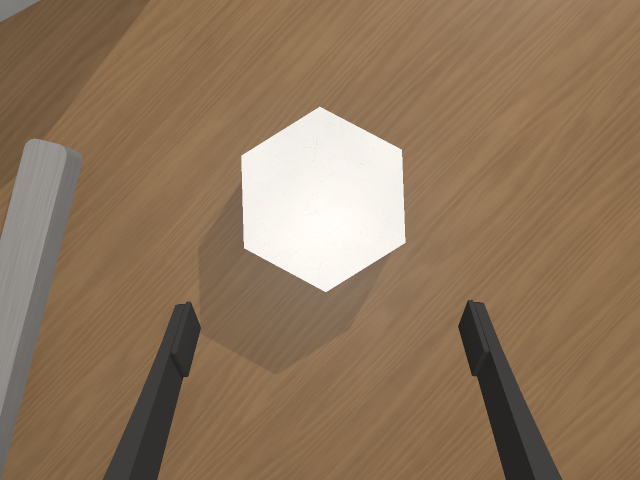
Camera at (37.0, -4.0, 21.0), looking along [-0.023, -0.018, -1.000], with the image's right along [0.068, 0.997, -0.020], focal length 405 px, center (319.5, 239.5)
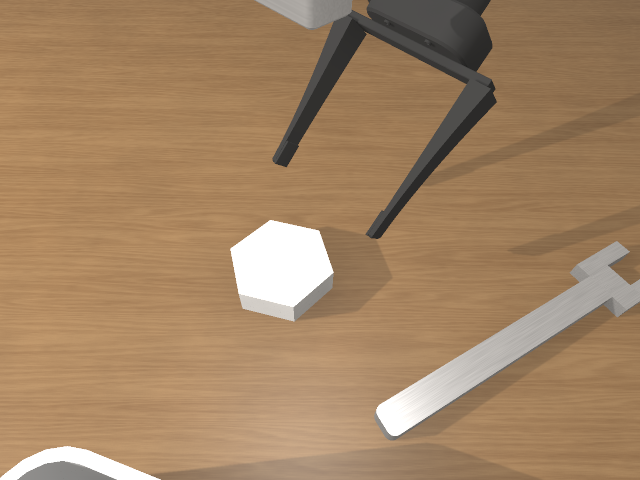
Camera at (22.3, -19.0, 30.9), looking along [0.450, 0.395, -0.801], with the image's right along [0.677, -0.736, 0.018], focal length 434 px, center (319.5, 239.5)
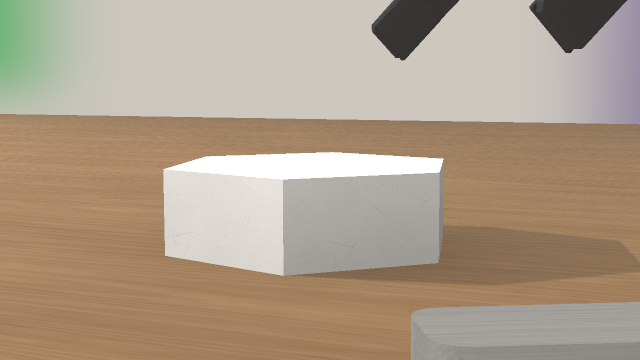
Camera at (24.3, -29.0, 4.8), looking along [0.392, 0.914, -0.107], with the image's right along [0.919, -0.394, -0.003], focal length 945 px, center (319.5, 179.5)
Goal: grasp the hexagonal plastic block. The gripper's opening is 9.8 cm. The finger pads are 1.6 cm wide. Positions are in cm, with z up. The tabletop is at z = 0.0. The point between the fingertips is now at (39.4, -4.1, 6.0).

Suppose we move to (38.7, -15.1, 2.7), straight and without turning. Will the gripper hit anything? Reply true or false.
false

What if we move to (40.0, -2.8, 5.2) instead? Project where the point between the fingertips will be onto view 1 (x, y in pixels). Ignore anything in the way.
(364, 324)

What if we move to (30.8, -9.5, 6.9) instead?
(159, 83)
